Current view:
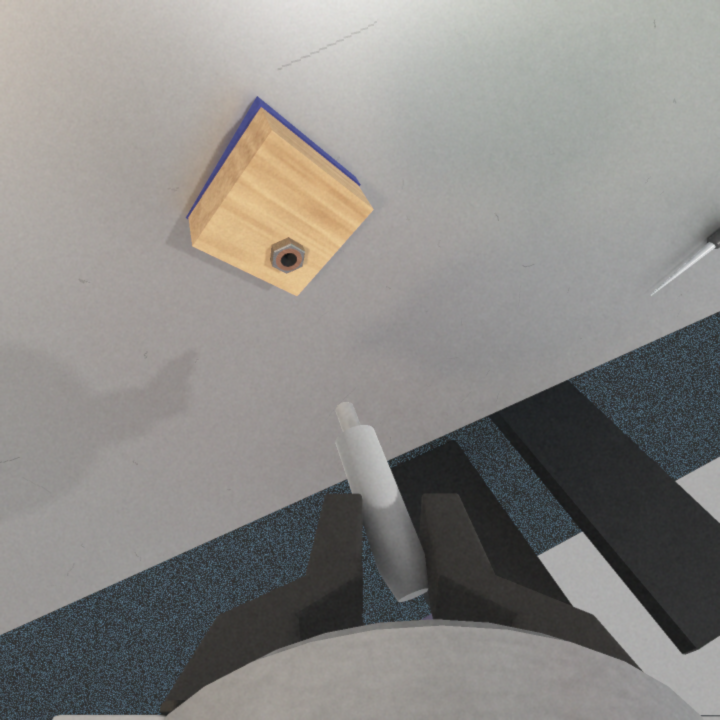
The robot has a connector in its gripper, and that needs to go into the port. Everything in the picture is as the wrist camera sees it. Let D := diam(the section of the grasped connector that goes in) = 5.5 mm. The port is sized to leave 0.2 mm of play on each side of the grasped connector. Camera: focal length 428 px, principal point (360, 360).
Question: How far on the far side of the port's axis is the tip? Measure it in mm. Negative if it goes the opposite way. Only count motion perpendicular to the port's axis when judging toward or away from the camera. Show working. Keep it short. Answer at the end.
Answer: Tip at (343, 405), port at (288, 259)
Gap along the axis ≈ 58.1 mm
Pushed straight in, it lands at (298, 283)
Its miss has a component of 25.2 px farther from the camera
Scale that way ≈ 2.17 px/mm
Offset = 25.2 / 2.17 = 11.6 mm
Answer: 11.6

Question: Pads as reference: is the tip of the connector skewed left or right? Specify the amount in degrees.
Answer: 19° left

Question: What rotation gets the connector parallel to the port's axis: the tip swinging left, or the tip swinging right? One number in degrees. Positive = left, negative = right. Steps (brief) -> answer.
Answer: Tip at (343, 405)
50 mm back along its center line: (408, 581)
If it were straight, that would be at (407, 582)
The difference has a component of 1.4 px right
At about 4.43 px/mm, that's 1.4 / 4.43 = 0.3 mm
Its tail end leans asin(0.3 / 50) = 0° that way
Answer: 0
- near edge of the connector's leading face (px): (342, 402)
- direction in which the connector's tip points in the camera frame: [-0.32, -0.73, 0.60]
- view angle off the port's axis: 37°
